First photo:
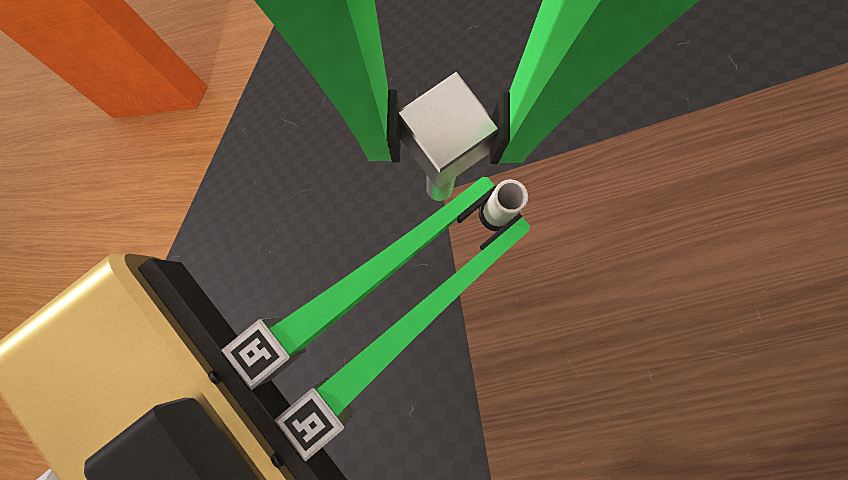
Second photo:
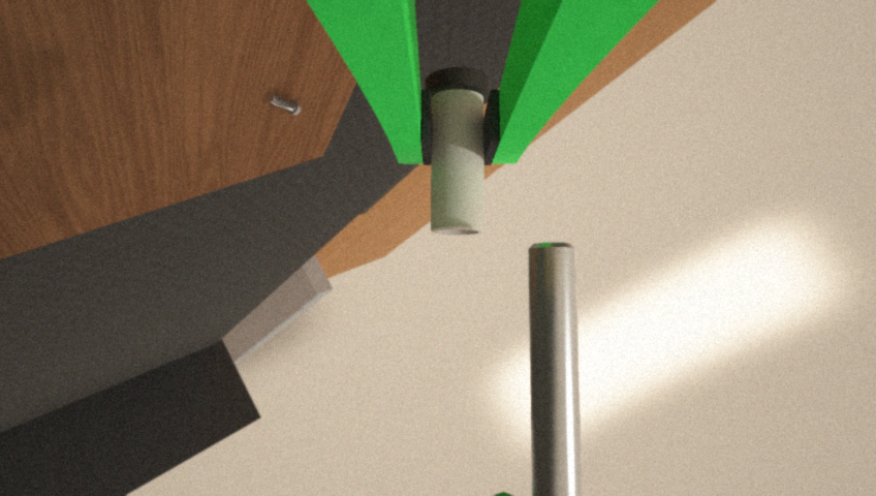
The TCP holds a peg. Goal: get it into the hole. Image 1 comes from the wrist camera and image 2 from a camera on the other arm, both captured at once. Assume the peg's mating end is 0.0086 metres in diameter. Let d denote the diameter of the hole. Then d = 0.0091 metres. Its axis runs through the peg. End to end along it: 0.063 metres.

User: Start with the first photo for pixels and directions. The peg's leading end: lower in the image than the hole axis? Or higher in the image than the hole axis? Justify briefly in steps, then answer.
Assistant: Tip at [439, 188], hole at [511, 196]
Gap along the axis ≈ 4.2 mm
Pushed straight in, it lands at [439, 191]
Its miss has a component of 5.0 px up in the image
Scale that way ≈ 2.94 px/mm
Offset = 5.0 / 2.94 = 1.7 mm
So: Higher
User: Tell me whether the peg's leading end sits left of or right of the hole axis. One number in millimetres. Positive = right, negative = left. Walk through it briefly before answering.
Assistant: Tip at [439, 188], hole at [511, 196]
Gap along the axis ≈ 4.2 mm
Pushed straight in, it lands at [439, 191]
Its miss has a component of 71.9 px left
Scale that way ≈ 3.0 px/mm
Offset = 71.9 / 3.0 = 24.0 mm
So: -24.0
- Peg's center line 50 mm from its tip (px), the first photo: [445, 140]
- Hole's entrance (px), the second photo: [457, 232]
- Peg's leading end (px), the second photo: [551, 244]
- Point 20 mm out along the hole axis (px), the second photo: [457, 326]
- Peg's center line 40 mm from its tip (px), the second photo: [556, 473]
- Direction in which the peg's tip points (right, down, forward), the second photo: [0.01, -0.99, 0.12]
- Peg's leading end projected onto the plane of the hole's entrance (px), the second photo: [551, 221]
